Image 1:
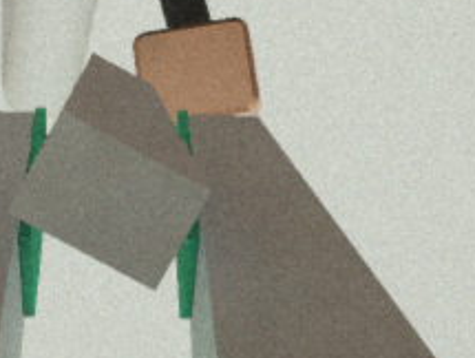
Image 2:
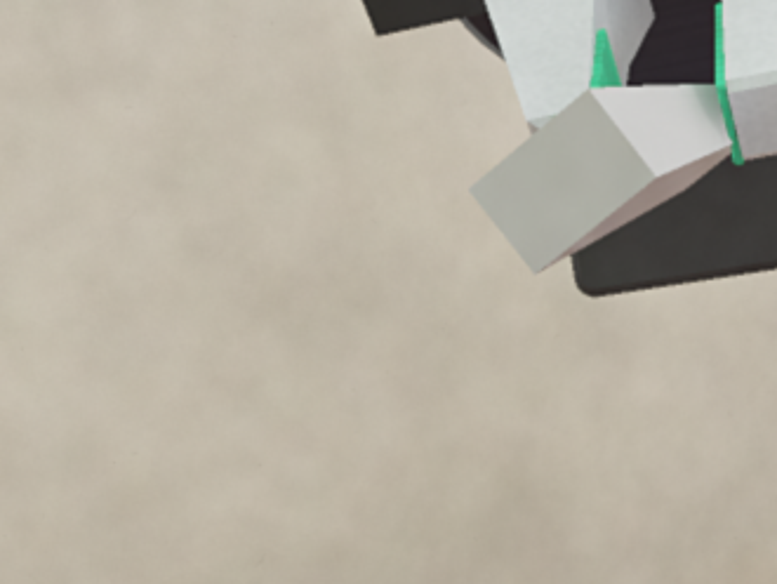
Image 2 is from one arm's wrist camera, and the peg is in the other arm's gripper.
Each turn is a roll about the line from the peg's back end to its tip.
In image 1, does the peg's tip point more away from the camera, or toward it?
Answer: away
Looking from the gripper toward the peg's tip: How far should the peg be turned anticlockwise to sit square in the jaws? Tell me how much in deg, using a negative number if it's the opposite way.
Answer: 28
